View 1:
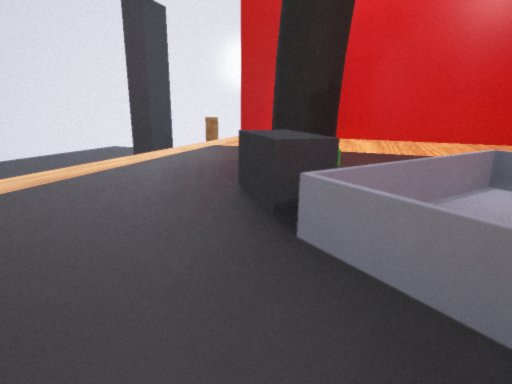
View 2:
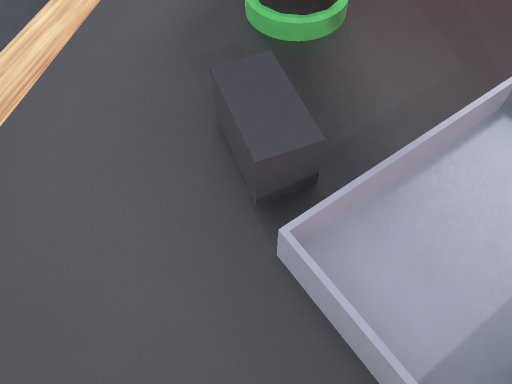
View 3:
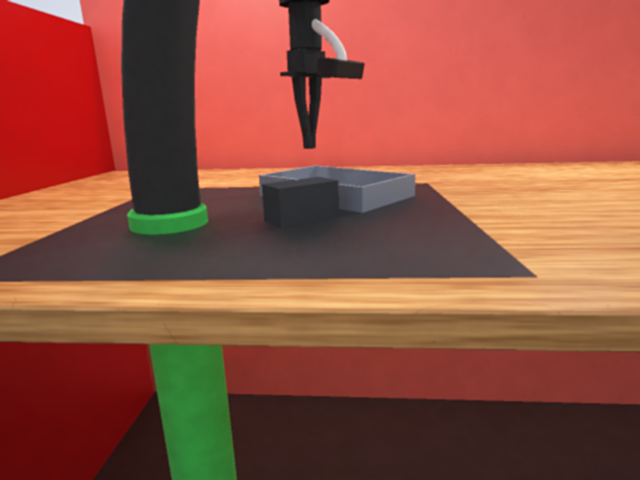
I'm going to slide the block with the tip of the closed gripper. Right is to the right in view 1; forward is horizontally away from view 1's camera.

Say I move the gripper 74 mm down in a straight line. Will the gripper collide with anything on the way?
Yes.
